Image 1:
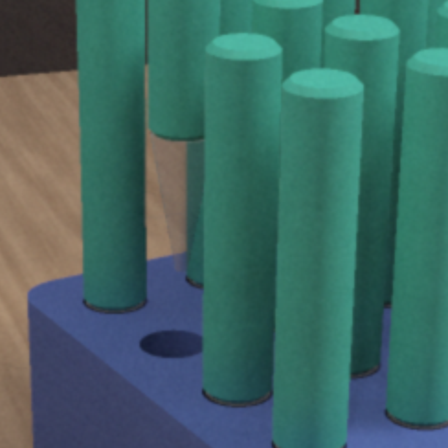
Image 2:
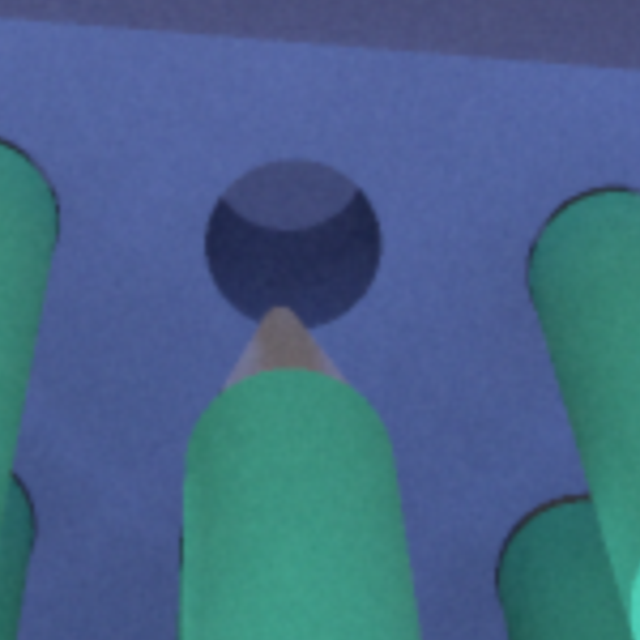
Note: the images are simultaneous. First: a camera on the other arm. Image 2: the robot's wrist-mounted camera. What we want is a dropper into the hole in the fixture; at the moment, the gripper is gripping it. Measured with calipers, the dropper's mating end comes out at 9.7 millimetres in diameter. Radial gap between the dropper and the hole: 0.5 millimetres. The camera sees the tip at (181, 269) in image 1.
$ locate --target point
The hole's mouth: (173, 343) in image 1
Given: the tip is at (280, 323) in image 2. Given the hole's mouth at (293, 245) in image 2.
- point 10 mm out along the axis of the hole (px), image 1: (173, 285)
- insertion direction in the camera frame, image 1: [0.00, 0.88, 0.47]
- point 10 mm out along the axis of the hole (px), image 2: (296, 294)
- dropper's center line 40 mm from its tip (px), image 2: (298, 608)
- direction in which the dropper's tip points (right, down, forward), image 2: [0.00, -0.17, 0.99]
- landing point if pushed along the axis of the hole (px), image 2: (277, 258)
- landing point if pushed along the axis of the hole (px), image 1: (181, 344)
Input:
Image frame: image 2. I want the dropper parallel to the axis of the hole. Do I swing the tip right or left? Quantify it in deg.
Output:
0 degrees
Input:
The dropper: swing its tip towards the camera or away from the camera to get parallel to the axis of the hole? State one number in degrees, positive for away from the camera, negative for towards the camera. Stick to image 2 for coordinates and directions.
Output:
1
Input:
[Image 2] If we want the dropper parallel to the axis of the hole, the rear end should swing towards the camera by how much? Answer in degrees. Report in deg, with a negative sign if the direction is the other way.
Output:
1
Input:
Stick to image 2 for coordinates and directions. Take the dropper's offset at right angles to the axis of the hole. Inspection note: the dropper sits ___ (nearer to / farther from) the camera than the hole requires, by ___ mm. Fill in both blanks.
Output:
Farther from, 0.8 mm
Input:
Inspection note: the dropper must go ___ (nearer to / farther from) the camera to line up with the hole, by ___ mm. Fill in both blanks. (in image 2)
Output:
Nearer to, 0.8 mm
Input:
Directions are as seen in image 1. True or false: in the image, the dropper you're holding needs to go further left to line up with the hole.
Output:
True
